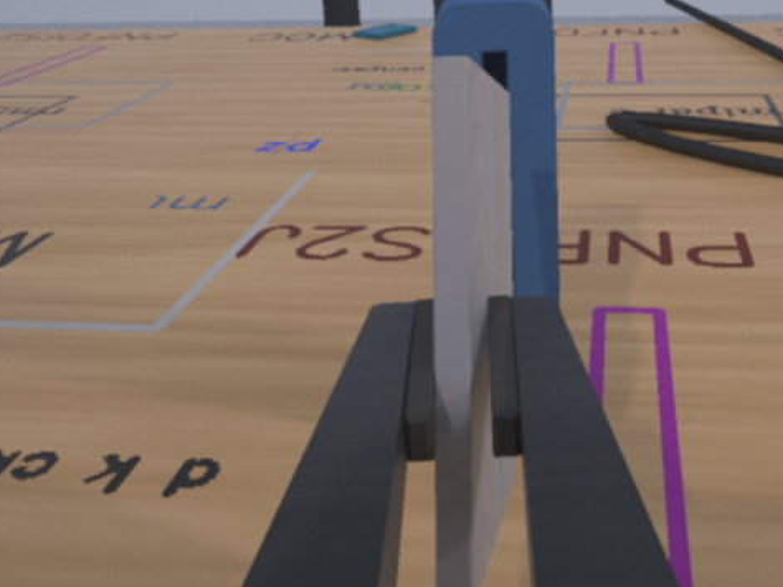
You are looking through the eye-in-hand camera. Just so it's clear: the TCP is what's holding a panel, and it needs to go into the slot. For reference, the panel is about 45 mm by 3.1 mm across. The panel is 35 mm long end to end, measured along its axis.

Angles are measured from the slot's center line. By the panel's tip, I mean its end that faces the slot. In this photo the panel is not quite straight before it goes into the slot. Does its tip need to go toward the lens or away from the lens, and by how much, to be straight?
Toward the lens, 20°
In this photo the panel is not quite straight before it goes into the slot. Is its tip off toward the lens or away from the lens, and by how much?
Away from the lens, 20°
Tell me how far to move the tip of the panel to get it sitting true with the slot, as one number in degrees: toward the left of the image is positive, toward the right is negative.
7°
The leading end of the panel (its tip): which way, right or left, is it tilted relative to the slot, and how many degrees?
Right, 7°
